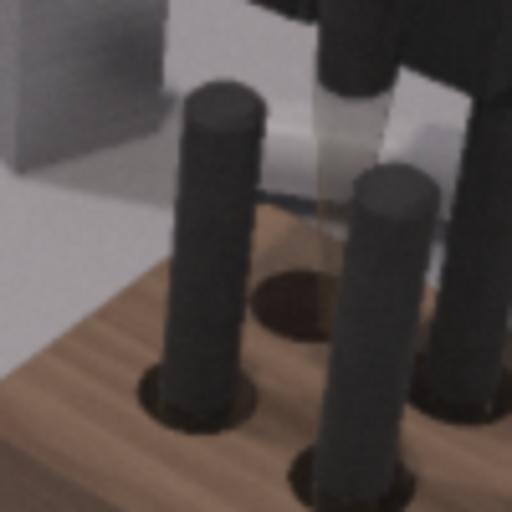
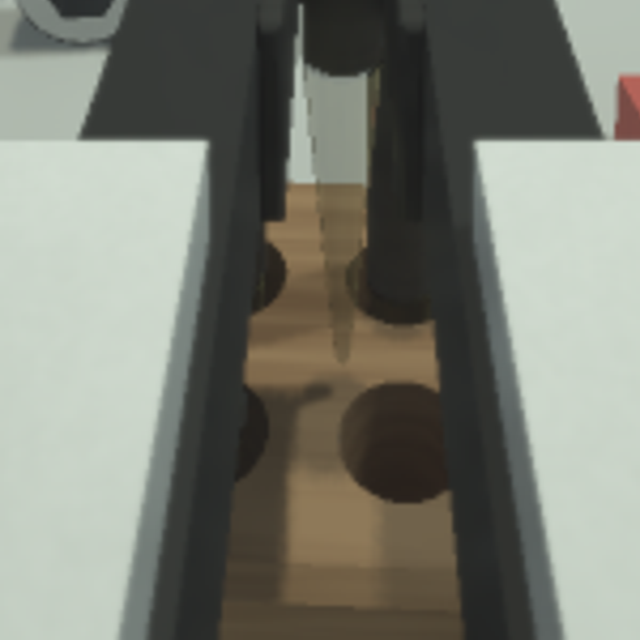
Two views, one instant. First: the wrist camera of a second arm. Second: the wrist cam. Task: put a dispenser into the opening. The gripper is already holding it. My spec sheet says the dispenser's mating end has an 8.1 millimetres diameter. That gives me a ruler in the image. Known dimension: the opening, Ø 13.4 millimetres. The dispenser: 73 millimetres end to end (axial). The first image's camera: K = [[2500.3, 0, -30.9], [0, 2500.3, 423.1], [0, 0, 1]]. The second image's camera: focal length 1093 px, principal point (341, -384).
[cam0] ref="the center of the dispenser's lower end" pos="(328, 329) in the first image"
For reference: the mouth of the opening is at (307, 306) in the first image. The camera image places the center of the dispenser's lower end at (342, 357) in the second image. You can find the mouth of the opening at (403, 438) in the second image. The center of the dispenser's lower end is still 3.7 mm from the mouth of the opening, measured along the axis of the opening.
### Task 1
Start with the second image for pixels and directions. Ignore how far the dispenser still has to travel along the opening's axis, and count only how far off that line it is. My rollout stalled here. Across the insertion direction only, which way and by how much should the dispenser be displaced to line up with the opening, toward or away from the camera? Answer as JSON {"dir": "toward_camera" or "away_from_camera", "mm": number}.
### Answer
{"dir": "toward_camera", "mm": 5.8}
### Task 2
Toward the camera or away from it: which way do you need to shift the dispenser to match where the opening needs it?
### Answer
Toward
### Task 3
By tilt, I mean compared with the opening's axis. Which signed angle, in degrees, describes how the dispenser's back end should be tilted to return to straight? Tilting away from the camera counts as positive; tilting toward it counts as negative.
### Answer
-3°
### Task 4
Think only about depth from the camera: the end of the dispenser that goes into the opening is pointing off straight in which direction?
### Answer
Toward the camera
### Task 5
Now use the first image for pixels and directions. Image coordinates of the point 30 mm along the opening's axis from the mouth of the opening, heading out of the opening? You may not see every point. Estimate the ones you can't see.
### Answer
(336, 87)
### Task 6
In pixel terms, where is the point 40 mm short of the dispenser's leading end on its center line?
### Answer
(360, 33)
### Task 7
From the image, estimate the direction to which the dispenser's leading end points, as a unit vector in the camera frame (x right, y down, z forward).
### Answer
[0.02, 0.71, 0.71]
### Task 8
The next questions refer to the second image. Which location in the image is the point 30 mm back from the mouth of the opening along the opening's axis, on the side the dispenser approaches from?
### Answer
(406, 180)
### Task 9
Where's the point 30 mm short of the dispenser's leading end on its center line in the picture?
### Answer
(341, 96)
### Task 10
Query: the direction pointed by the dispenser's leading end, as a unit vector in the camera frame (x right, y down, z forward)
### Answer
[0.00, 0.99, 0.14]
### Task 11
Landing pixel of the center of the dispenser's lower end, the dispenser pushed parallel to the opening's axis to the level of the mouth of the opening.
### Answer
(342, 386)
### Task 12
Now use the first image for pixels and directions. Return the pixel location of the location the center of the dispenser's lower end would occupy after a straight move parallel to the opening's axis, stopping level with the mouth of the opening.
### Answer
(324, 355)
